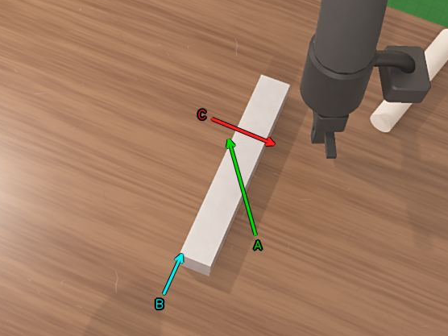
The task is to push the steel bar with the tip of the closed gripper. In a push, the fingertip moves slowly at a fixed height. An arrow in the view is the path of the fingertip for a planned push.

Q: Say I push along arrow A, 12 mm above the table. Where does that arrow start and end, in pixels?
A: From [255, 234] to [228, 140]

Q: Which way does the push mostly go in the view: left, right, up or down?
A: up

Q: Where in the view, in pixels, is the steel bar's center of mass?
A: [236, 171]

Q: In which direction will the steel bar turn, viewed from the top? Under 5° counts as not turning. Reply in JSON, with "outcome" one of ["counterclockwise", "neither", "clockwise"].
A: {"outcome": "neither"}
